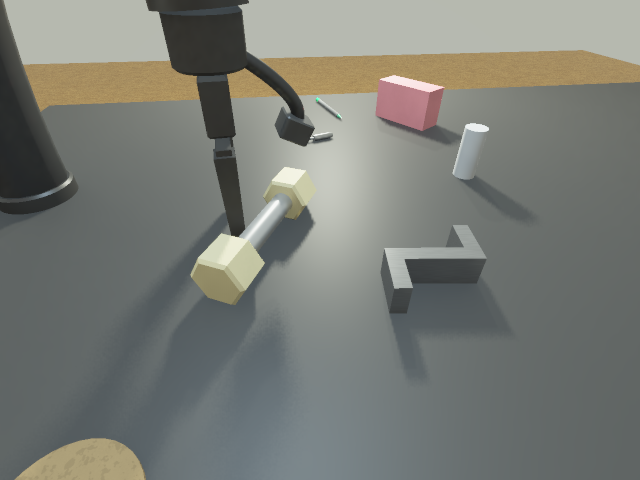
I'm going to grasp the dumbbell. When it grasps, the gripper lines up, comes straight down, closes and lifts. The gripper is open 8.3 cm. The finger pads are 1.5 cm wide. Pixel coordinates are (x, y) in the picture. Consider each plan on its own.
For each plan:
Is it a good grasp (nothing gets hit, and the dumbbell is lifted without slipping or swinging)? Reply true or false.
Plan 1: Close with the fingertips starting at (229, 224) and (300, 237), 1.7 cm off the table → true
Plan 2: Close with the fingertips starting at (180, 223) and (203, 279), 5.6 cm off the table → false
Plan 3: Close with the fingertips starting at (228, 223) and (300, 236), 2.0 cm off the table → true
